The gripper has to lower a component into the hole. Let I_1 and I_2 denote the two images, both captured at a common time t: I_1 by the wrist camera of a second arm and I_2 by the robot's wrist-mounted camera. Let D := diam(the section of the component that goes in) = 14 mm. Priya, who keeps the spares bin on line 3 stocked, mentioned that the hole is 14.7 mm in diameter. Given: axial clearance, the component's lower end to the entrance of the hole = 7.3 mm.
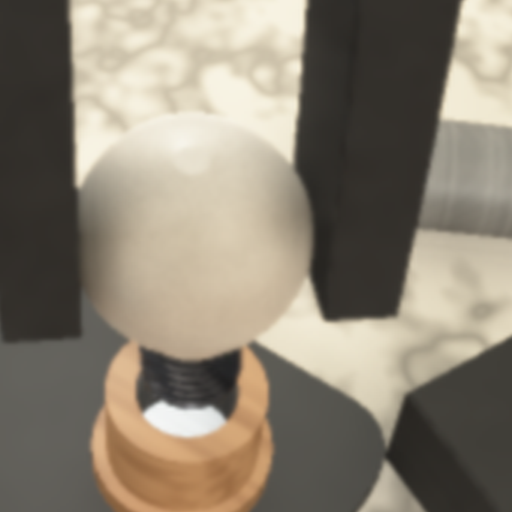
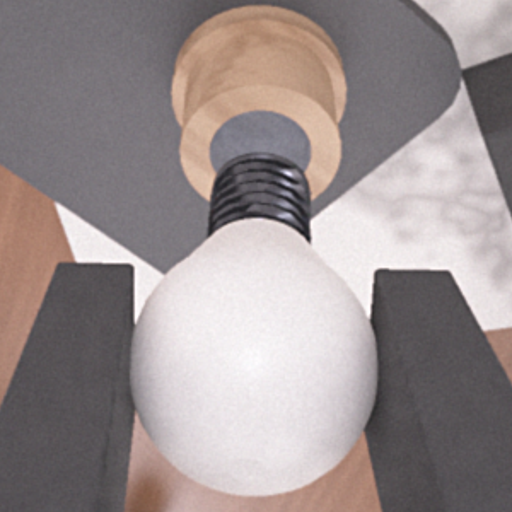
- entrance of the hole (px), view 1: [187, 390]
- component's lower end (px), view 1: [190, 367]
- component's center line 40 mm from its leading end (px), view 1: [192, 188]
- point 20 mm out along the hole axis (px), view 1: [193, 308]
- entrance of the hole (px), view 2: [260, 153]
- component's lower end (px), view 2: [261, 188]
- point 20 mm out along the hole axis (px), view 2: [262, 244]
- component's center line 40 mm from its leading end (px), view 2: [249, 429]
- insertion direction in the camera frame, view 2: [0.03, -0.56, 0.83]
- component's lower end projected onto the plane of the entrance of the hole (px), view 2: [260, 158]
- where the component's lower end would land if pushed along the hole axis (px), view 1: [188, 395]
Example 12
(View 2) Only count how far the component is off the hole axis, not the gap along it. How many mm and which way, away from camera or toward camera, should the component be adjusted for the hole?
0.9 mm toward the camera.
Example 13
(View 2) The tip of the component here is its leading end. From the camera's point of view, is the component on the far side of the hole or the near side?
The far side
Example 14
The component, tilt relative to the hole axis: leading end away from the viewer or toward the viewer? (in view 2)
toward
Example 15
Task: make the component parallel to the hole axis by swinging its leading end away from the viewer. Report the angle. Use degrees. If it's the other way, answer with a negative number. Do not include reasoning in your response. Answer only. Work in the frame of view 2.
3
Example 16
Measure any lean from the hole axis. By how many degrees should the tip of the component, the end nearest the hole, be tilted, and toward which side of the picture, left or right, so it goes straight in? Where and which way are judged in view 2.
3° to the left
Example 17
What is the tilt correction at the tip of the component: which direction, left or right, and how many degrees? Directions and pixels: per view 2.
Left, 3°
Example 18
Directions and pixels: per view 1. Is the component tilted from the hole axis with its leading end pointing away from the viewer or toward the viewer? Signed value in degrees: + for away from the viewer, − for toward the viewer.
3
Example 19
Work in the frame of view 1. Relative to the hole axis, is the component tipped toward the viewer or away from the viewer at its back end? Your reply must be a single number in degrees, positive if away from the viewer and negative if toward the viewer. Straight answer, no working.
-3
